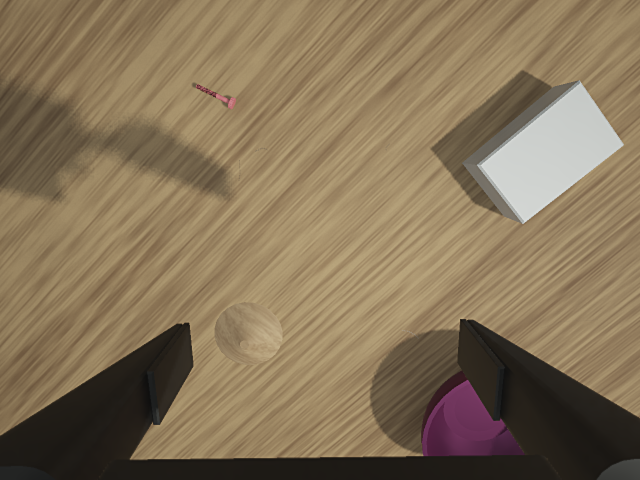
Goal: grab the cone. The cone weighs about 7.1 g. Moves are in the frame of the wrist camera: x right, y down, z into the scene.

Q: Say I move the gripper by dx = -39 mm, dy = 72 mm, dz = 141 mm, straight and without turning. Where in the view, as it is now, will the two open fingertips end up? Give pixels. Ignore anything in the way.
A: (198, 394) and (336, 392)

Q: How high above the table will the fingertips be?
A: 16 mm

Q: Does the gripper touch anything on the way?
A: No
